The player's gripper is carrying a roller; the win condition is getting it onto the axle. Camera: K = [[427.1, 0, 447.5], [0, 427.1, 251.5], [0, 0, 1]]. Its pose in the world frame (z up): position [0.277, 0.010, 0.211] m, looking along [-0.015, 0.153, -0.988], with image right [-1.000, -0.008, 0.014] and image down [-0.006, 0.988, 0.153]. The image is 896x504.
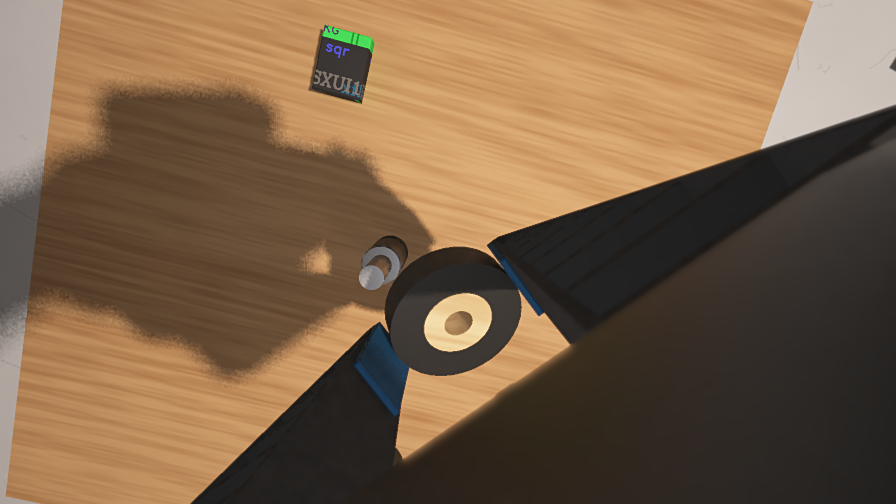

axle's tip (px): (371, 277)
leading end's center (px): (447, 302)
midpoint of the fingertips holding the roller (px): (448, 304)
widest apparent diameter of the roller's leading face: 128 px
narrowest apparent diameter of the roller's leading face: 100 px
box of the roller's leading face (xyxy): [384, 245, 506, 352]
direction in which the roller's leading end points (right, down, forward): [-0.29, -0.46, 0.84]
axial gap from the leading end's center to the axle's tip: 10.5 mm
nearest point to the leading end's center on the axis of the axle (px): (366, 284)
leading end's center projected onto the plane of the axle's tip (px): (447, 294)
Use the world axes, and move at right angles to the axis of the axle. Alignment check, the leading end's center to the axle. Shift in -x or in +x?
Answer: +x
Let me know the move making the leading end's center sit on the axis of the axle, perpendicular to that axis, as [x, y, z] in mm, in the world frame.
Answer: [27.6, -6.2, 0.0]
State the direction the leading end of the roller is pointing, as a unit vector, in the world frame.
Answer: [0.28, -0.32, -0.90]
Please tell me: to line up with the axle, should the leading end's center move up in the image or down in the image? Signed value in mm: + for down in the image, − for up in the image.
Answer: -6.4
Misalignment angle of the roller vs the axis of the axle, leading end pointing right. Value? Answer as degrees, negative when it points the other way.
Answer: -16
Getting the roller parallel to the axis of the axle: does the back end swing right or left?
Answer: left
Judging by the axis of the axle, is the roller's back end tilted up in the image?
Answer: no
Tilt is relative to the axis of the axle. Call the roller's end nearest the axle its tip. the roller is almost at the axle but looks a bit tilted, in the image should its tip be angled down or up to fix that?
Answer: its tip should be angled down.
